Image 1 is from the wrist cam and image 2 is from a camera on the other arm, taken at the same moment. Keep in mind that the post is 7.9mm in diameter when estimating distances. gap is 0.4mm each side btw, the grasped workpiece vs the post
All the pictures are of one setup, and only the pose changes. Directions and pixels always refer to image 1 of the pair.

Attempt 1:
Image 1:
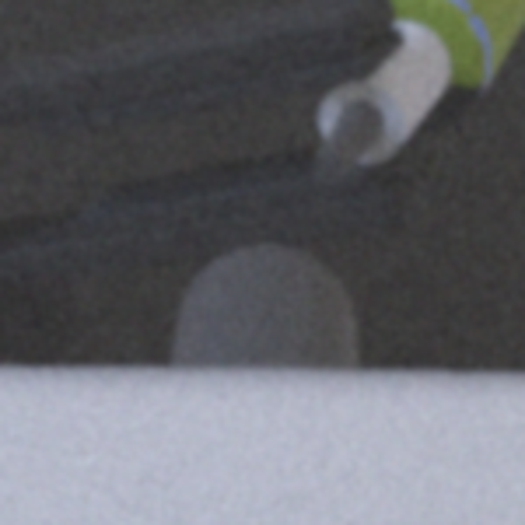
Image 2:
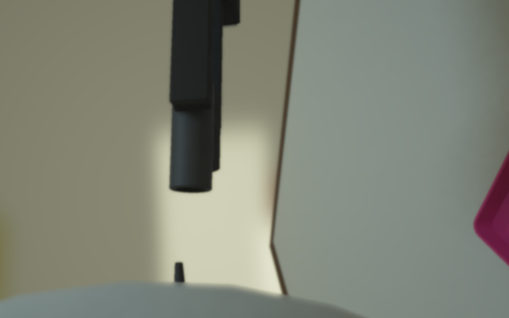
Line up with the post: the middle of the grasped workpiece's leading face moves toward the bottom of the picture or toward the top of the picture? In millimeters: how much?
3.5 mm up

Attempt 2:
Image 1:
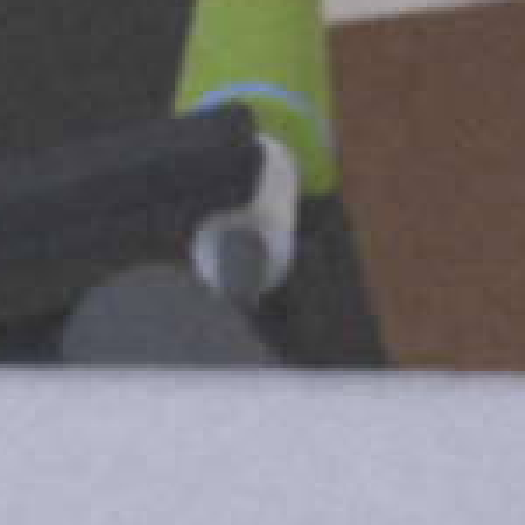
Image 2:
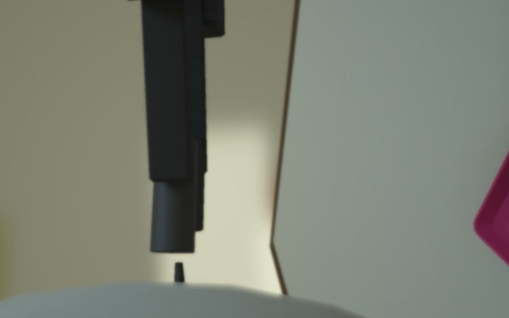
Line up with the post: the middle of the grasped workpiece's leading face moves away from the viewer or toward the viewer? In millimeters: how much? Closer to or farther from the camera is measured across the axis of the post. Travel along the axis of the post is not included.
1.1 mm toward

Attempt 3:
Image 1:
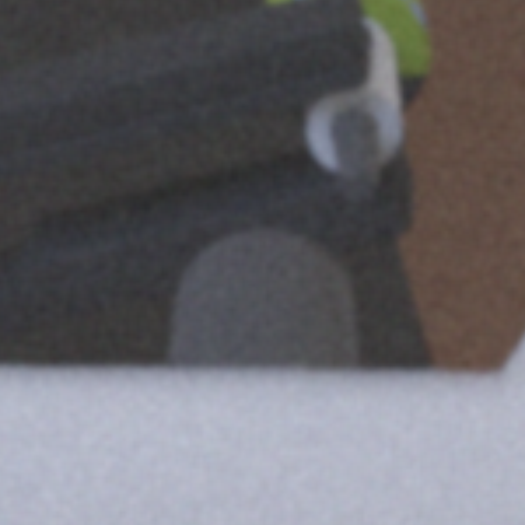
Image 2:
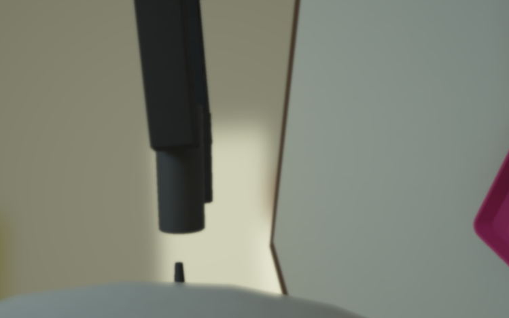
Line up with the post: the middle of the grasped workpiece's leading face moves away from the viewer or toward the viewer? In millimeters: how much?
3.2 mm toward

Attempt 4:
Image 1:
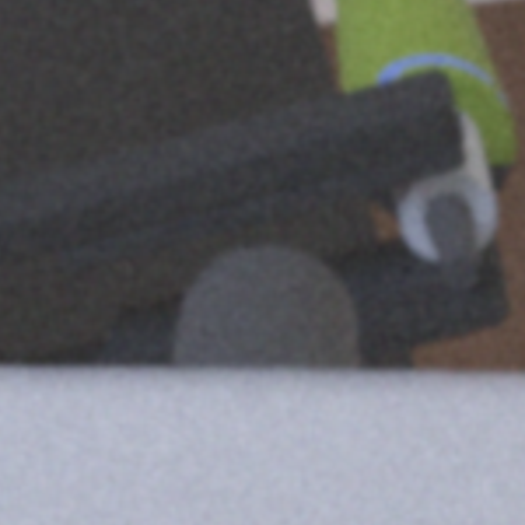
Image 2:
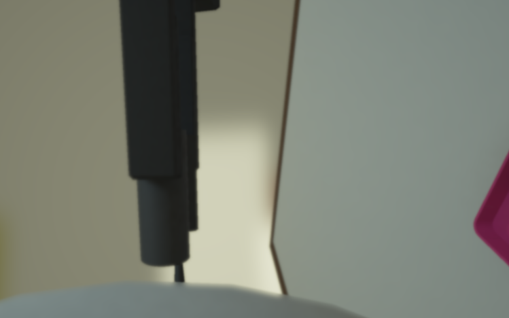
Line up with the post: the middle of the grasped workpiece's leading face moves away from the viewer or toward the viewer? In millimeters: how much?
0.0 mm

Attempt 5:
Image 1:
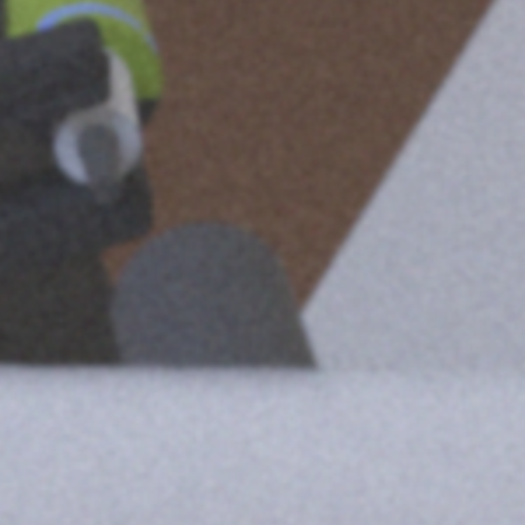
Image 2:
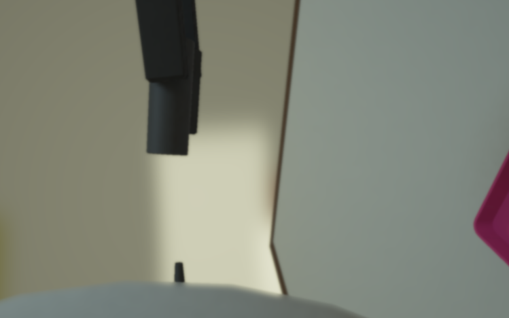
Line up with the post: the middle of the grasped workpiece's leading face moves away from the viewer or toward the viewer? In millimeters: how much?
2.8 mm away
